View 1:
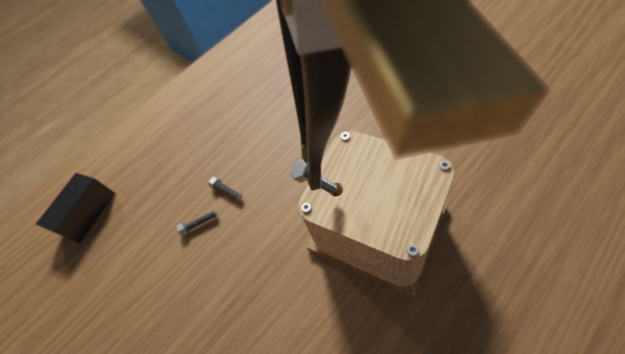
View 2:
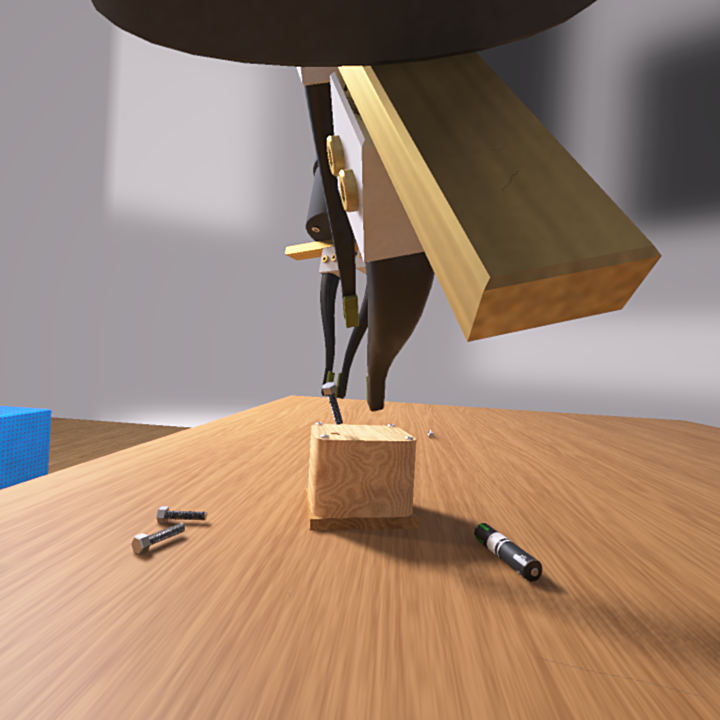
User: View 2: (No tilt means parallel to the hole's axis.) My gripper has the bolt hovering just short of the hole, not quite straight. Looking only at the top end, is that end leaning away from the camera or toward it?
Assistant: Toward the camera.

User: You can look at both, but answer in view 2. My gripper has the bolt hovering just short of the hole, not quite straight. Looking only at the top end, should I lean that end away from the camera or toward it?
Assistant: Away from the camera.

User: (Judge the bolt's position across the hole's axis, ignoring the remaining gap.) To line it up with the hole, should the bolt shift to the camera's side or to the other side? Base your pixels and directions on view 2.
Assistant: the other side

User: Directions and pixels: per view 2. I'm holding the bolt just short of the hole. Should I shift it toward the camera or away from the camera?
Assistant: I should shift it away from the camera.

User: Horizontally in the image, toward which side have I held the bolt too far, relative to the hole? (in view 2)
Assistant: The right.

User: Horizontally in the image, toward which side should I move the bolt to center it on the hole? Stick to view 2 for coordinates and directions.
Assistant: The left.

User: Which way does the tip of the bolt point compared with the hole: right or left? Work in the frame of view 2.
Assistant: Right
